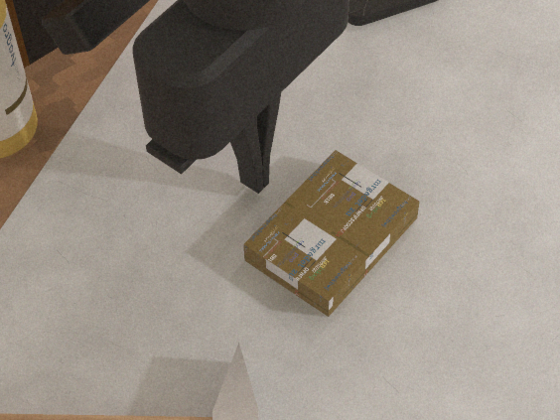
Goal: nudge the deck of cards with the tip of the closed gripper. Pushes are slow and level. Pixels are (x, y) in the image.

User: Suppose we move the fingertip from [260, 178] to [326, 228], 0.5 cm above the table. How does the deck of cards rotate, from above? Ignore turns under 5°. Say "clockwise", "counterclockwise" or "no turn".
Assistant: no turn
